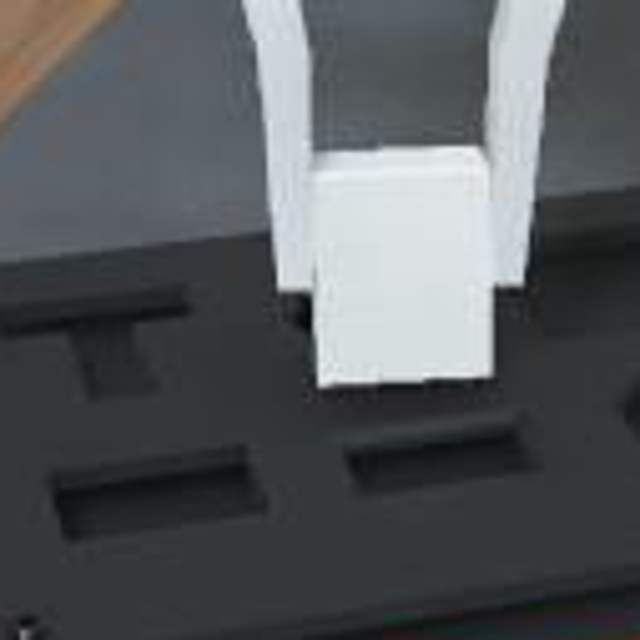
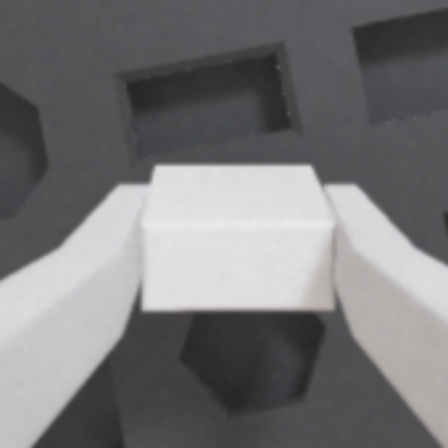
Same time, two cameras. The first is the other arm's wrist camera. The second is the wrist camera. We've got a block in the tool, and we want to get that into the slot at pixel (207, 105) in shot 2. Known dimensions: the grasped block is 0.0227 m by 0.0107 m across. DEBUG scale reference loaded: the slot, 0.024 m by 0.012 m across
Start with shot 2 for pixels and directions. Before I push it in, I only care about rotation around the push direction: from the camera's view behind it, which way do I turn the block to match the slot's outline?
Counterclockwise
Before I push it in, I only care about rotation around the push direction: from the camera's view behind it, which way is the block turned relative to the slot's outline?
Clockwise
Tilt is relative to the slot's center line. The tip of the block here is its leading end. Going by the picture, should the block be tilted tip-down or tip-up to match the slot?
tip-down
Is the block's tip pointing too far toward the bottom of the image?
No
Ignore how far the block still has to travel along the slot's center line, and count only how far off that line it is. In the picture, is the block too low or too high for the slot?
It's too low in the picture.
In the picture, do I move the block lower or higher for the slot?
Move it higher in the picture.
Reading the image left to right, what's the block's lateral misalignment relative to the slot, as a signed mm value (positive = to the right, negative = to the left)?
+3.9 mm
